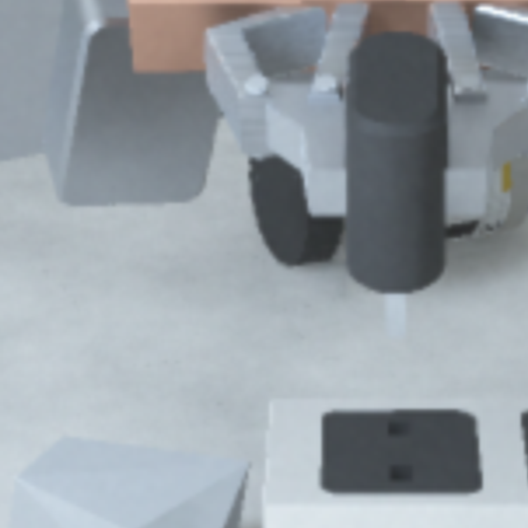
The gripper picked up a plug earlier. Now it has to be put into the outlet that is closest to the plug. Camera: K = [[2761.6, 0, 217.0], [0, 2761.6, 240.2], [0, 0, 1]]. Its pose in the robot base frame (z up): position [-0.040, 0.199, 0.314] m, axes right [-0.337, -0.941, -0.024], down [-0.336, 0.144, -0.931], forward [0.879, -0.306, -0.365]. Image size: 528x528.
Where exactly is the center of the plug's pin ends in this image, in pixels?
(396,302)
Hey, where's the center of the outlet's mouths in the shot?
(400,450)
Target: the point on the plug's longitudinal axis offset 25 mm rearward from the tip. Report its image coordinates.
(396,205)
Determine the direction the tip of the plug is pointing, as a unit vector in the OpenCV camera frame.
[0.03, 0.85, 0.53]
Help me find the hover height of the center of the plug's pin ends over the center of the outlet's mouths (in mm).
31.6 mm
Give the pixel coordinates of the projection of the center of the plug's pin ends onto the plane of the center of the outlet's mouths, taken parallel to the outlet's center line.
(396,433)
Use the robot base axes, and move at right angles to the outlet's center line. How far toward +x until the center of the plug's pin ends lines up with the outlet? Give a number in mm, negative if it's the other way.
-8.4
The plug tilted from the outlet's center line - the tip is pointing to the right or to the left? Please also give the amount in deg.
0.0°
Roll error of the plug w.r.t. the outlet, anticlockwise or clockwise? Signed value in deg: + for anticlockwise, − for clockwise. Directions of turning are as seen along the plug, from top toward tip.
-1.8
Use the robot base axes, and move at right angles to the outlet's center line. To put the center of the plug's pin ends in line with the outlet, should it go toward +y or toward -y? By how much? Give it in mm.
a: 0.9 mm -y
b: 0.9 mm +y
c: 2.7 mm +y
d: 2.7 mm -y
c
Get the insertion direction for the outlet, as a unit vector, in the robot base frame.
[0.00, 0.00, -1.00]
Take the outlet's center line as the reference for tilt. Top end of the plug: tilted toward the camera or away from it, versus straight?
Toward
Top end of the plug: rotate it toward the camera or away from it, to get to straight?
Away
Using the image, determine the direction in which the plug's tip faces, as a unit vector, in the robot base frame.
[0.17, -0.07, -0.98]
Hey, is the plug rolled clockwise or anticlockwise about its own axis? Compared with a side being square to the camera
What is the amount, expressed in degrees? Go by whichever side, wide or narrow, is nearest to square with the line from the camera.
clockwise, 0.9°
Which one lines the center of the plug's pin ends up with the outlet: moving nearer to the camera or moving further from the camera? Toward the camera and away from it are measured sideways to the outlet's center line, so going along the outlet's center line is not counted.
nearer
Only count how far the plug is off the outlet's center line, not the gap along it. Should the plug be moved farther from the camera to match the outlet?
No
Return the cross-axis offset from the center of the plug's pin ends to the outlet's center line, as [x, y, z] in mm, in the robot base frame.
[-8.4, 2.7, 0.0]
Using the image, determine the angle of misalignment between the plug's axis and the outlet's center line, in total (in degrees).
10.7°
